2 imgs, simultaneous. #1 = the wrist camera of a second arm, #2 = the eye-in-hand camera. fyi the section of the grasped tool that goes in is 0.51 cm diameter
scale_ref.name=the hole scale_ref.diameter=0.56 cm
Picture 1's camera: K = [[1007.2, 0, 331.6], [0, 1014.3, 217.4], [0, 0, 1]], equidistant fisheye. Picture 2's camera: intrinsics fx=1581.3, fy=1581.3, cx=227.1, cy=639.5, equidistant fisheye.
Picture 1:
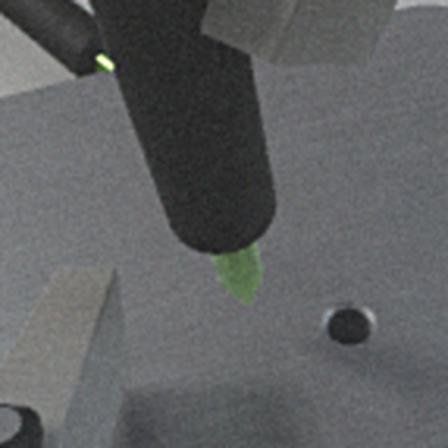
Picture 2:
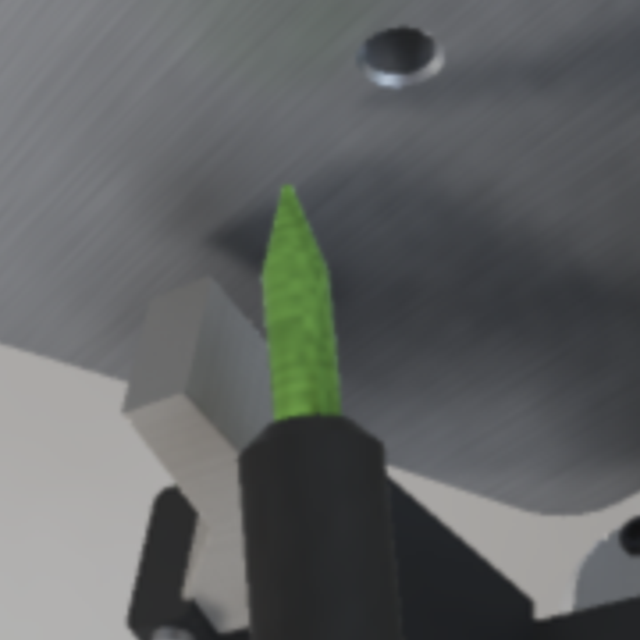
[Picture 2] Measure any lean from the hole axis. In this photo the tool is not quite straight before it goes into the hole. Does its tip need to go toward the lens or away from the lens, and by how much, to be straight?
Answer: Away from the lens, 11°
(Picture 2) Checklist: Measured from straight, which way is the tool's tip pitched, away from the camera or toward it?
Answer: The tip is pitched 11° toward the camera.
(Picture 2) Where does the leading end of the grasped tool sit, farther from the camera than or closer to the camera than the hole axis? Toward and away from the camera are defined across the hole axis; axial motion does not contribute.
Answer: farther
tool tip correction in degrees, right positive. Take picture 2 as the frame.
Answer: 2
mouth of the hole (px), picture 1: (349, 324)
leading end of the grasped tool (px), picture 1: (249, 303)
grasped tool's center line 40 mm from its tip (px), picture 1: (190, 93)
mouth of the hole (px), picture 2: (400, 57)
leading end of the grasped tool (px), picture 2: (287, 186)
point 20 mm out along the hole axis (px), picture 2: (423, 269)
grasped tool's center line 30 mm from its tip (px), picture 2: (320, 558)
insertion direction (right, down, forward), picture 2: [-0.02, -0.93, 0.37]
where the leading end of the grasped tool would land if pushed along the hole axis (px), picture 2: (284, 126)
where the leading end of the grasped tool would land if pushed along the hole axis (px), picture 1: (251, 333)
